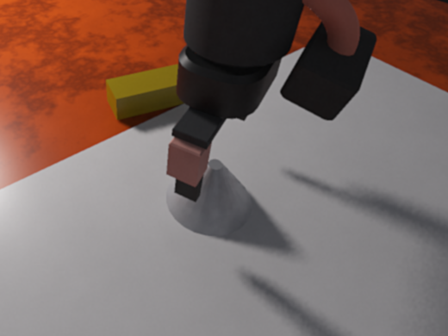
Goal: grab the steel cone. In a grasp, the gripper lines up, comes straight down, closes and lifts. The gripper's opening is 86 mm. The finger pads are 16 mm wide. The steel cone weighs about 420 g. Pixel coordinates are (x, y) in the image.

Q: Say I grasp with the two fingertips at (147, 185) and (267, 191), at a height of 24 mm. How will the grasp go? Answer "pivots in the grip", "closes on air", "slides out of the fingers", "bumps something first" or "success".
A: slides out of the fingers
